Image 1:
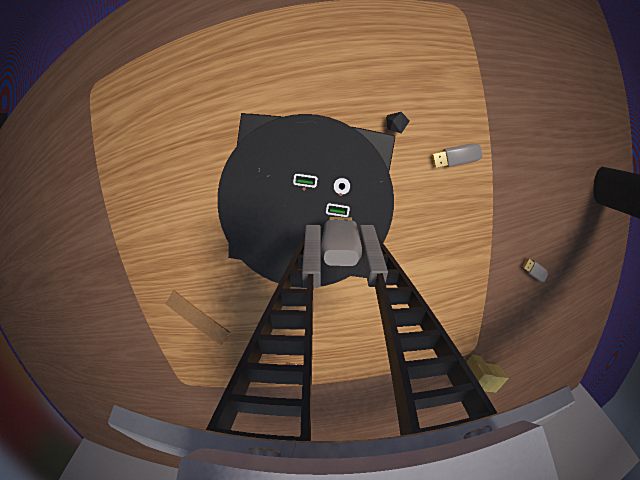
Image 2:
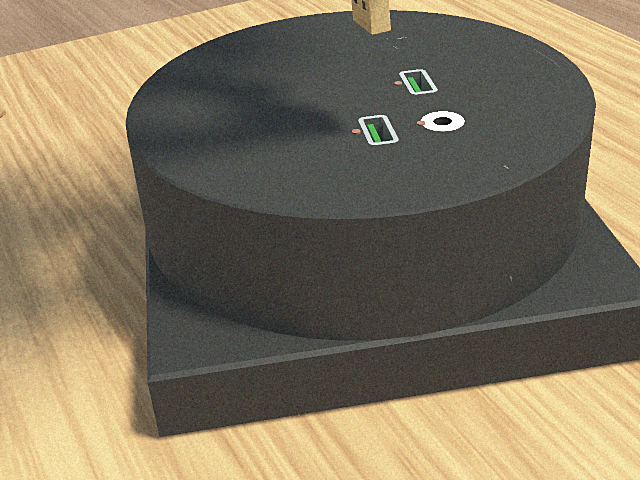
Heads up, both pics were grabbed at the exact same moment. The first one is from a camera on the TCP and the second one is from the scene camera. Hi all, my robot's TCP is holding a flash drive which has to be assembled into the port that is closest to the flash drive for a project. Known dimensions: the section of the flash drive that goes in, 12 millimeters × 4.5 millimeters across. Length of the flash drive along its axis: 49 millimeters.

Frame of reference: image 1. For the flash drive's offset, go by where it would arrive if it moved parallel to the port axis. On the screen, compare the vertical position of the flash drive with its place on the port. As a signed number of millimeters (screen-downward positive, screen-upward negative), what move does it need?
-0.8 mm
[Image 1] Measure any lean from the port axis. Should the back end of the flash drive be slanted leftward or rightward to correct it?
It should be slanted rightward.
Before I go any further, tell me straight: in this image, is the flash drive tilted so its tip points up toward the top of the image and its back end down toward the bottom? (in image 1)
Yes
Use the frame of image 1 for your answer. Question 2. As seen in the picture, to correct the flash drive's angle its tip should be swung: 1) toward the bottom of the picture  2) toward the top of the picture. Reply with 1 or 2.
1
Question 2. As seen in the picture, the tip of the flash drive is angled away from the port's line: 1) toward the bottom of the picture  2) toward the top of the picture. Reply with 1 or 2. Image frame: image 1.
2
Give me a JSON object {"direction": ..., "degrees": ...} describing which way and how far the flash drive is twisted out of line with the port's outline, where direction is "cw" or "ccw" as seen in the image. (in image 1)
{"direction": "ccw", "degrees": 9}
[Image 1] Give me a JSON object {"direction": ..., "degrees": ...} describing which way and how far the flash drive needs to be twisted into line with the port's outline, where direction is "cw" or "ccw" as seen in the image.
{"direction": "cw", "degrees": 9}
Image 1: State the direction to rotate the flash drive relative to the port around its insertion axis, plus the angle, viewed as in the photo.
clockwise, 9°
